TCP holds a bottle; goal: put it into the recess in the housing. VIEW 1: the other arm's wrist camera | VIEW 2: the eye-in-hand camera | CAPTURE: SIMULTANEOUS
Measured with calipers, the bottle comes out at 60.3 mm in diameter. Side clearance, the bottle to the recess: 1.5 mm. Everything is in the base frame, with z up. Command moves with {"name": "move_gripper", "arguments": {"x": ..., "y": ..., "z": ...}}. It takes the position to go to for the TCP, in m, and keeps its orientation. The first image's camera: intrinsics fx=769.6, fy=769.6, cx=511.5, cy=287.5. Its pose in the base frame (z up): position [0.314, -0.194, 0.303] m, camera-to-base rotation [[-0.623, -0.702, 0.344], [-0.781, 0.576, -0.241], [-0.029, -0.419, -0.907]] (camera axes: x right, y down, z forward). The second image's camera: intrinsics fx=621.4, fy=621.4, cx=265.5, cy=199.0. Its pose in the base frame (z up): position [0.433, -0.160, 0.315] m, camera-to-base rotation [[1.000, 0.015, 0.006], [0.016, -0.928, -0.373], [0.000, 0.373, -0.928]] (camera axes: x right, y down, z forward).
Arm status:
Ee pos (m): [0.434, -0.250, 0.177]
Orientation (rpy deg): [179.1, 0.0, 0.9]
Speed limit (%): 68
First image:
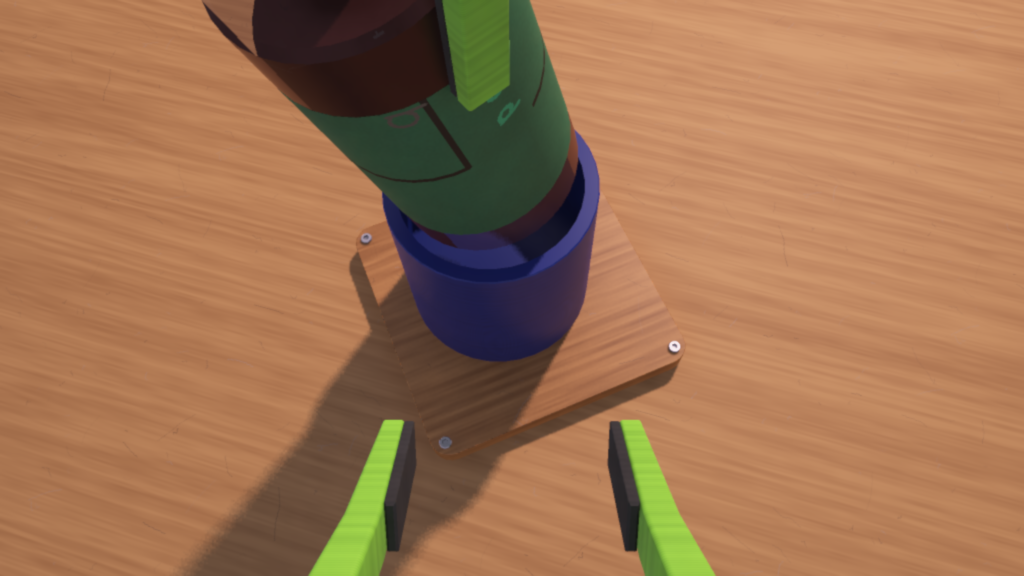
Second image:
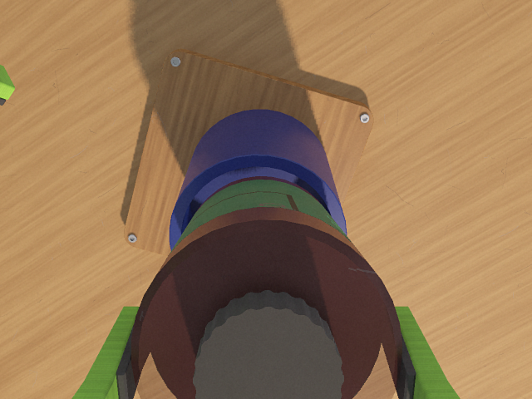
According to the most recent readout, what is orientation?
[179.1, 0.0, 0.9]
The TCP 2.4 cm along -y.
{"name": "move_gripper", "arguments": {"x": 0.434, "y": -0.274, "z": 0.177}}
